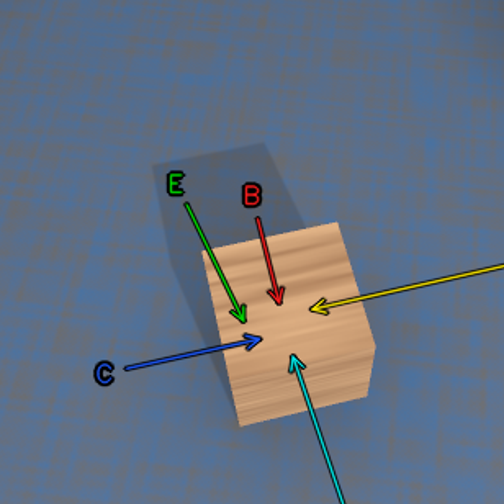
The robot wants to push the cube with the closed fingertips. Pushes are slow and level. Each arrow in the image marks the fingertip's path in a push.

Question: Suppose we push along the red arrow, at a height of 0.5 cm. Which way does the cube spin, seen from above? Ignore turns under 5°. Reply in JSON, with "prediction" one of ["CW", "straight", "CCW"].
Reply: {"prediction": "straight"}
